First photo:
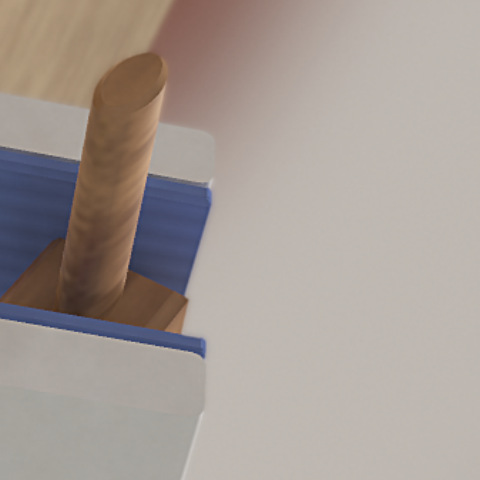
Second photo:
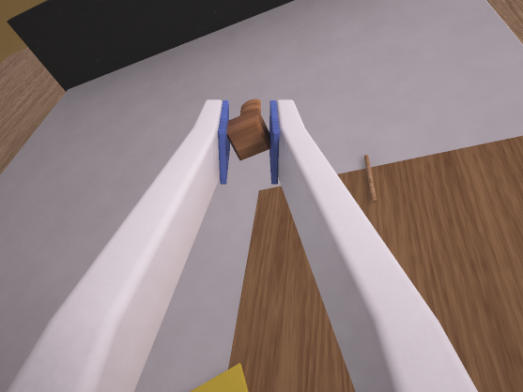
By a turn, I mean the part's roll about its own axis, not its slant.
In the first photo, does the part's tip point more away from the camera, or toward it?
toward
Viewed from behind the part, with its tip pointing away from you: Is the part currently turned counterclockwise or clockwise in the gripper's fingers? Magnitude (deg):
counterclockwise, 25°
